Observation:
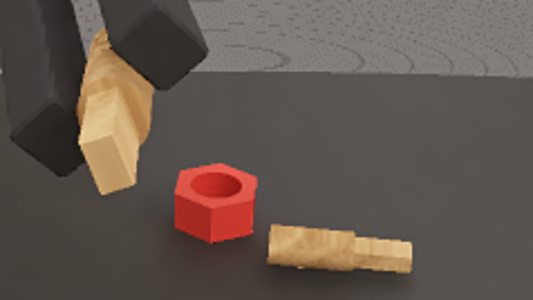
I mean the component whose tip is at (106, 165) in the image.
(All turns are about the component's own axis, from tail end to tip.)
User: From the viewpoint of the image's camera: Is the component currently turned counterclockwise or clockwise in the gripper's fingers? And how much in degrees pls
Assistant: 23 deg clockwise
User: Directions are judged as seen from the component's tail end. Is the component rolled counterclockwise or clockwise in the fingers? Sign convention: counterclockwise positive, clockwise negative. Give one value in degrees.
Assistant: +23
